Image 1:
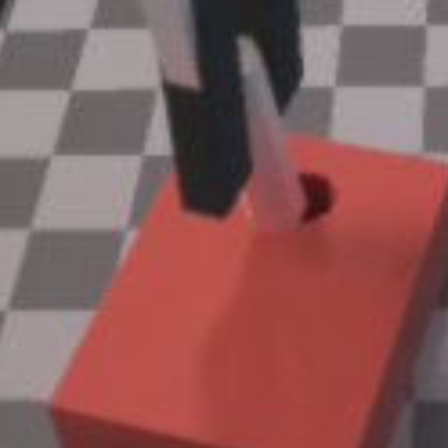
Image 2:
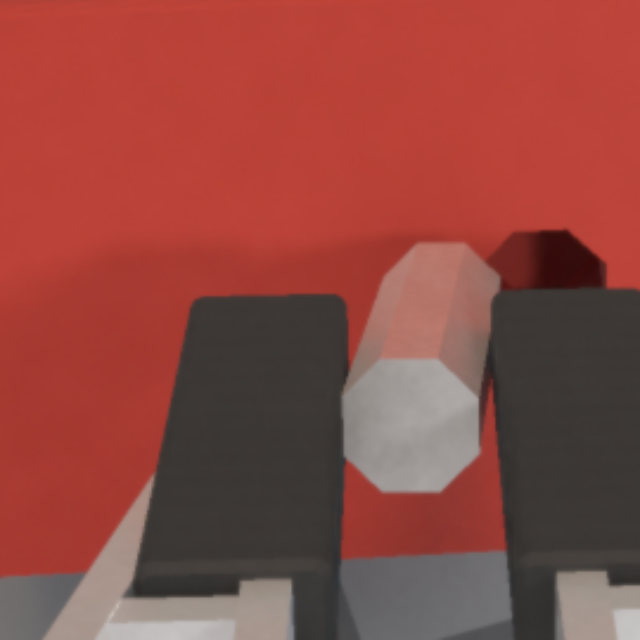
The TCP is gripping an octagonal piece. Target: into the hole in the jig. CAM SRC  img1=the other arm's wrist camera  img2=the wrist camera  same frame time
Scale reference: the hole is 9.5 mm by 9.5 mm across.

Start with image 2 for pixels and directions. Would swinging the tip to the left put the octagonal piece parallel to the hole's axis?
yes
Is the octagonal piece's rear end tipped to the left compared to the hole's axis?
yes
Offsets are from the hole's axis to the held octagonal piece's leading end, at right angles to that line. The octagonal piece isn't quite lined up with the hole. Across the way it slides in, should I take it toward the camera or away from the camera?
away
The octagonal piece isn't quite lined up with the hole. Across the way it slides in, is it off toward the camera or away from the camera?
toward
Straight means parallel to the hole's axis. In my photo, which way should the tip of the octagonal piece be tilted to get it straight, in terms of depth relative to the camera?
Toward the camera
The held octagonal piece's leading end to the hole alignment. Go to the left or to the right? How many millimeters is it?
right, 7.3 mm
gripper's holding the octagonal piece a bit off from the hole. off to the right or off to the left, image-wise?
to the left
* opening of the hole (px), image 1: (305, 196)
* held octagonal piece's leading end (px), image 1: (276, 209)
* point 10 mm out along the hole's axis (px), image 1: (299, 151)
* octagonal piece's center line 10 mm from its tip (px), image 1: (262, 164)
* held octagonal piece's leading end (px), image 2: (442, 299)
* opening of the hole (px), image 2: (542, 291)
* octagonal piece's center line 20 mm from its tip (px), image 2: (423, 373)
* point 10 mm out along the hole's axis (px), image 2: (547, 338)
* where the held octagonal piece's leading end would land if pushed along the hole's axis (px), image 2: (442, 277)
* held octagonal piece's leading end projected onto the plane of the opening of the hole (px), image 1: (280, 231)
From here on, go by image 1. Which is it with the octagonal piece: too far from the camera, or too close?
Too close to the camera, 5.9 mm.
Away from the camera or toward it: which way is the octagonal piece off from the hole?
toward
